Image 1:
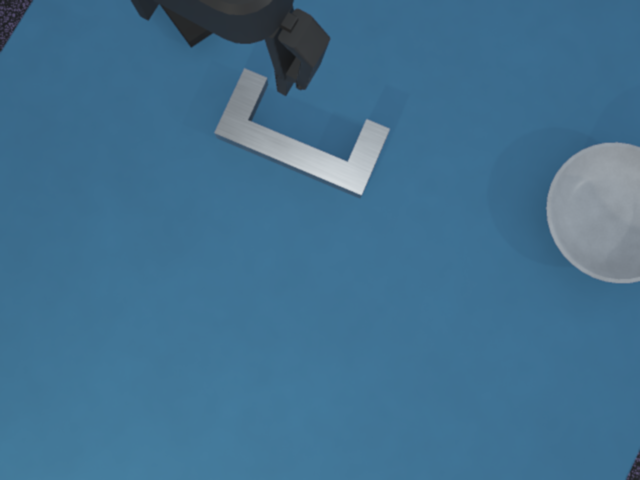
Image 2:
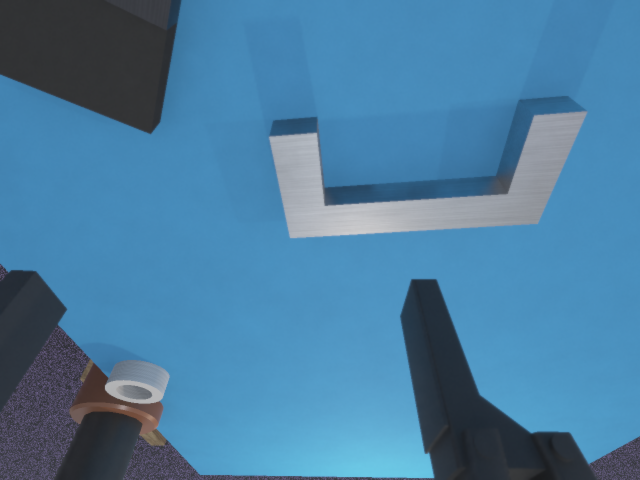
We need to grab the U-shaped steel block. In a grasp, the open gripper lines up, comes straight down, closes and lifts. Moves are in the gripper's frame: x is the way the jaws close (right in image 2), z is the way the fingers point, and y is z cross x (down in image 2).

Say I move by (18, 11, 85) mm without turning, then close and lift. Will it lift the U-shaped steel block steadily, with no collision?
No.
